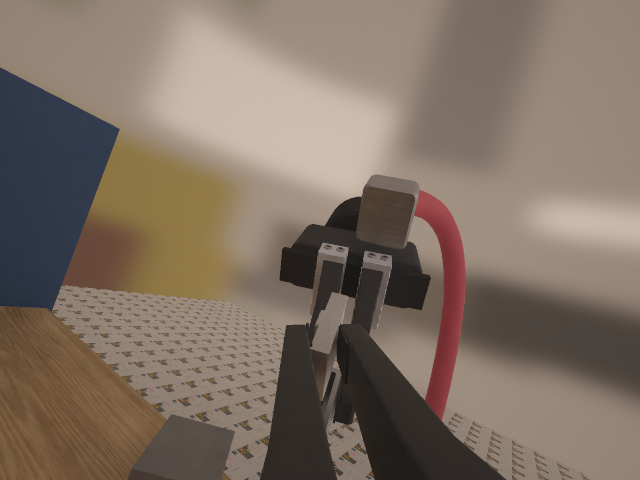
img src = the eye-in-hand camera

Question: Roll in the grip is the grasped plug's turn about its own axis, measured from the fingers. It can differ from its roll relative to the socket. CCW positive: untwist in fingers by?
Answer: +21°
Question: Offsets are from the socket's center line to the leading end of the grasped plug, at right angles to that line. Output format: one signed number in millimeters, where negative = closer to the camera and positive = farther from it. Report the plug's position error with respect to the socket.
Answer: 5.3
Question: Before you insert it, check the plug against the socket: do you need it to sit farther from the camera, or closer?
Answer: Closer
